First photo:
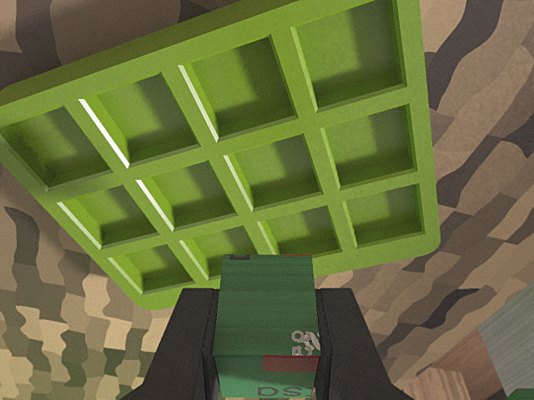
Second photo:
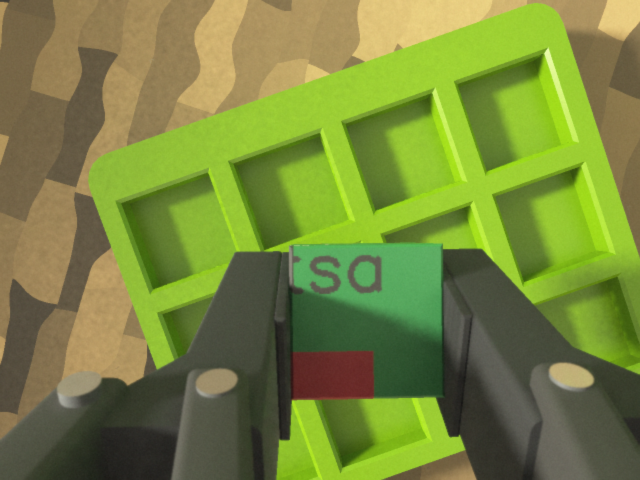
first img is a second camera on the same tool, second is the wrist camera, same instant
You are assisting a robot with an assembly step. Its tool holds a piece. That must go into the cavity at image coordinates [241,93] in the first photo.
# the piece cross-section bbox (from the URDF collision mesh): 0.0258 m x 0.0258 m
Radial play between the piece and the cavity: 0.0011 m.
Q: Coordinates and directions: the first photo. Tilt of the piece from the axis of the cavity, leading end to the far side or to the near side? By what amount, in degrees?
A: 2° to the near side
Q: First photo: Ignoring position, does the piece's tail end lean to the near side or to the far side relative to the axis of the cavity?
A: Far side
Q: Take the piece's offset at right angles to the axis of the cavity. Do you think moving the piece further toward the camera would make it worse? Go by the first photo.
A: No
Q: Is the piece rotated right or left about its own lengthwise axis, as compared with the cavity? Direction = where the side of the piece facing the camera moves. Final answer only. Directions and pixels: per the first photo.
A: Right
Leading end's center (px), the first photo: (267, 279)
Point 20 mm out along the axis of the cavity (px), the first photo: (237, 126)
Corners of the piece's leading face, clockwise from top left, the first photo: (225, 254), (309, 254), (304, 301), (230, 300)
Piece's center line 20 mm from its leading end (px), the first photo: (267, 339)
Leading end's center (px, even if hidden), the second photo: (352, 300)
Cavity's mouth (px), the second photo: (370, 412)
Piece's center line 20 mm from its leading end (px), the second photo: (360, 312)
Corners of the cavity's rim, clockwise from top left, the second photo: (312, 385), (398, 355), (427, 439), (342, 469)
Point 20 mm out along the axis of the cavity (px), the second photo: (378, 439)
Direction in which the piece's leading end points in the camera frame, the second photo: [-0.02, 0.00, 1.00]
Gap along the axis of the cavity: 43 mm
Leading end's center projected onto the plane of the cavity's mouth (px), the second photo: (341, 278)
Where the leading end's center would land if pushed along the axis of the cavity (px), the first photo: (267, 190)
